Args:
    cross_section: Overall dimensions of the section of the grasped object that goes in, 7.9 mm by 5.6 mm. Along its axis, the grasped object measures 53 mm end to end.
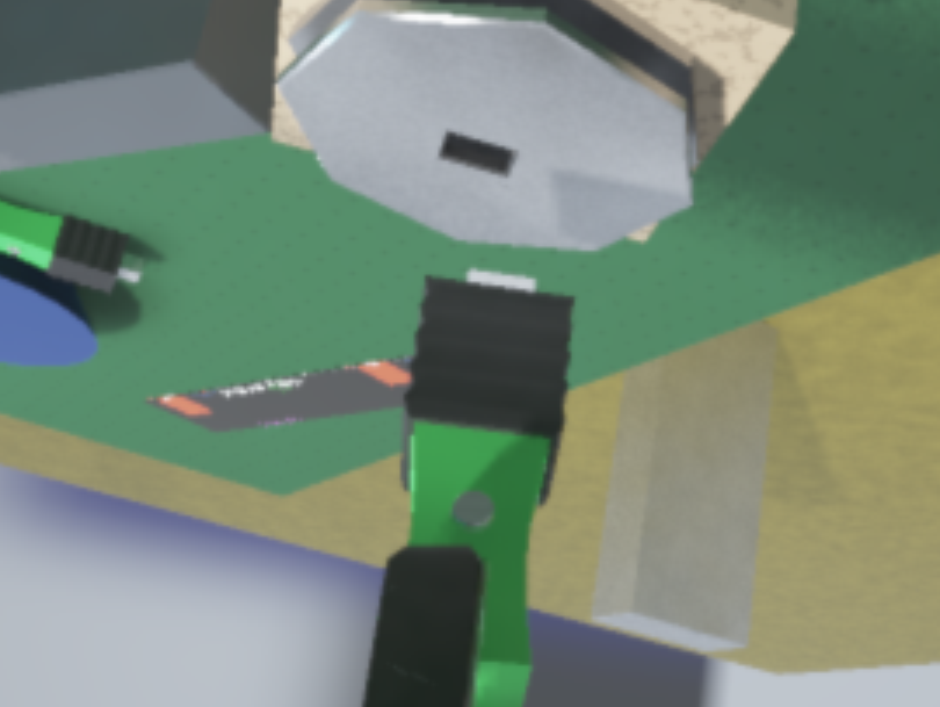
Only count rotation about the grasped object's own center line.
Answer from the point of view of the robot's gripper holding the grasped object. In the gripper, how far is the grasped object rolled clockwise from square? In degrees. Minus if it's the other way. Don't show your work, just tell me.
12.1

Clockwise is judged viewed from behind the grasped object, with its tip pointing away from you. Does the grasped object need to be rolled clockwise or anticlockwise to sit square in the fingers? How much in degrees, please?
Anticlockwise, 12.1°
